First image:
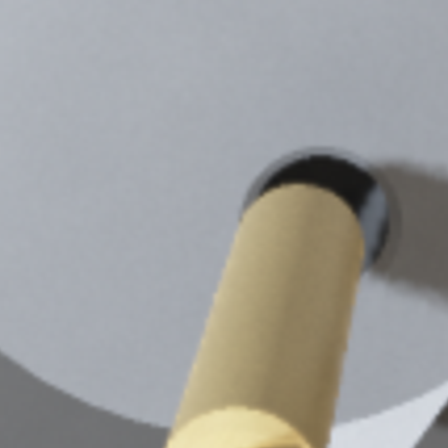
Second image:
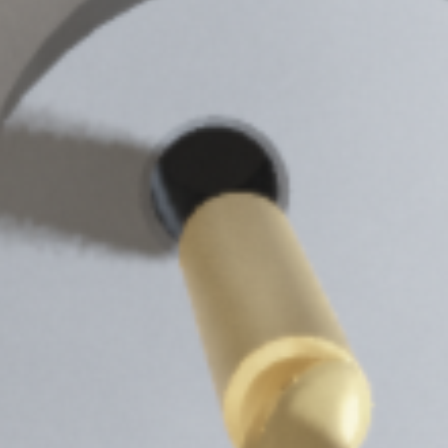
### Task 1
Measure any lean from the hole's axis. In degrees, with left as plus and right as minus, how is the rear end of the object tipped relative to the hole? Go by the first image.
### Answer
+4°
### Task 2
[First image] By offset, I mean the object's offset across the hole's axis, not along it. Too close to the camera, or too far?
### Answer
Too close.
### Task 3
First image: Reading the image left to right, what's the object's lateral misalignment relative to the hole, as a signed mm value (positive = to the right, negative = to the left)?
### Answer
-2.0 mm
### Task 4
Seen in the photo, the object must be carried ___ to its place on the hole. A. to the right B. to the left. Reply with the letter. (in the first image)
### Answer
A
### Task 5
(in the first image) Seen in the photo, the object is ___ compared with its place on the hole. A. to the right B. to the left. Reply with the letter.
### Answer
B
